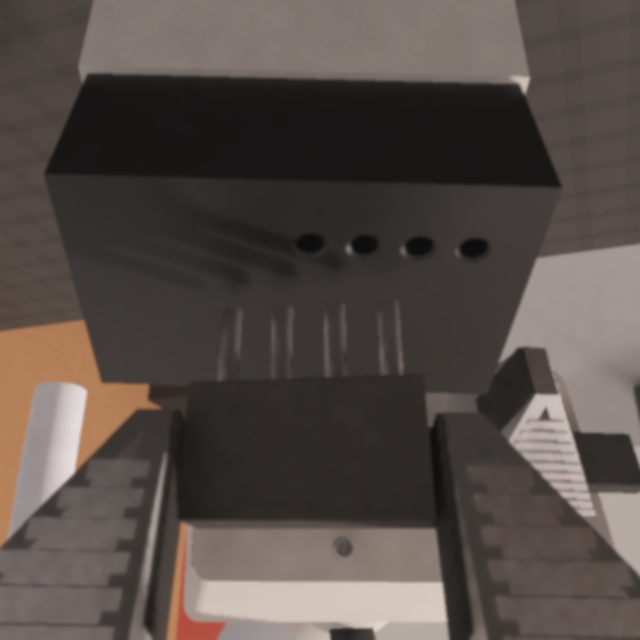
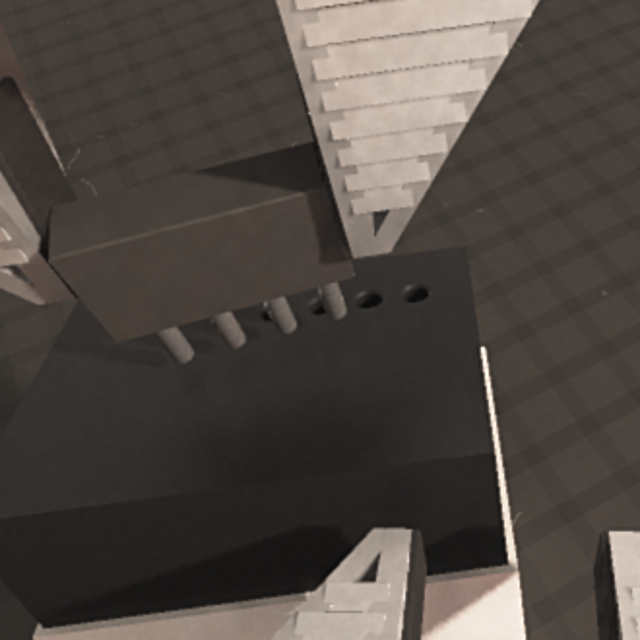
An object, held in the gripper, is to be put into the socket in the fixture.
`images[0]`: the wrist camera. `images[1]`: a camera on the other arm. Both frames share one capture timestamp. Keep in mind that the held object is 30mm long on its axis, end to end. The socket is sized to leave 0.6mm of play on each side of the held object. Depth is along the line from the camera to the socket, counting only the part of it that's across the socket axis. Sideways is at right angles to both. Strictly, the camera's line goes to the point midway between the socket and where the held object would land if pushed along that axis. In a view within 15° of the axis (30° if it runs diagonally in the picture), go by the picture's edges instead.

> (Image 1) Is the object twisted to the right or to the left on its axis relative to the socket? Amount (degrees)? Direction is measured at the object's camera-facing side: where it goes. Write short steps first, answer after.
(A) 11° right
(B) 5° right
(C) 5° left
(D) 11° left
Across its leading end, its midline runs from [223, 311] to [396, 302]
Matched to the socket, that would run from [220, 305] to [395, 309]
So it's rolled about 11° to the left
So: D

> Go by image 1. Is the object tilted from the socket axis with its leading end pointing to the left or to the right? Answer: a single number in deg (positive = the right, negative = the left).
1

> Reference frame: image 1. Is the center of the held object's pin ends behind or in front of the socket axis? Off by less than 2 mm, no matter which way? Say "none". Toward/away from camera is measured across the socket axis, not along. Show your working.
Image 1: leading end at [308, 307], socket at [391, 248]
Image 2: leading end at [261, 332], socket at [345, 301]
Let g be the gap along the axis, d the offset away from image 1's camera, and s the offset to the right in image 1
s ≈ -12.9 mm
In image 1 it looks 7.5 mm out along the axis: 0.72 g + 0.69 d + 0.06 s = 7.5
In image 2 it looks -1.5 mm out along the axis: 0.81 g - 0.58 d - 0.05 s = -1.5
Solving: g = 3.4 mm, d = 8.4 mm
So: behind

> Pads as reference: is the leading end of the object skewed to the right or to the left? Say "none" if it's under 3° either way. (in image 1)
none

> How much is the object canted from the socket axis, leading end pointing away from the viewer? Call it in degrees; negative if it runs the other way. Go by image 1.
-17

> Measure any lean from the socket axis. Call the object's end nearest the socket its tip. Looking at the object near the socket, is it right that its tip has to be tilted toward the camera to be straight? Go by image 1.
No

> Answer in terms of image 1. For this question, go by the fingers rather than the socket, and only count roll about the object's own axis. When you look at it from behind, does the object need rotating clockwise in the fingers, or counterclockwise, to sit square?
clockwise

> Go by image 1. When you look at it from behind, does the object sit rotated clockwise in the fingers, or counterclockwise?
counterclockwise

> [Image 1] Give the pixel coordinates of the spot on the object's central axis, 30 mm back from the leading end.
[307, 521]

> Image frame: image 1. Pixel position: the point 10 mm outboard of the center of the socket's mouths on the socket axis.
[398, 300]

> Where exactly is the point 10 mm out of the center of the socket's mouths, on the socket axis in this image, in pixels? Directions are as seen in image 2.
[332, 252]

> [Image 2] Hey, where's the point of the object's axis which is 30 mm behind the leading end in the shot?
[188, 199]

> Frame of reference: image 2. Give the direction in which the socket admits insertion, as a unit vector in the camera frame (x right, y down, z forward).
[0.09, 0.78, 0.62]

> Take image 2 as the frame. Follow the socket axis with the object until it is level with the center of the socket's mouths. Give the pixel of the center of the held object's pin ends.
[267, 349]

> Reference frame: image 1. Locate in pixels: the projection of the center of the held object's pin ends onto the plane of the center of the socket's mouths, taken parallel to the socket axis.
[308, 290]
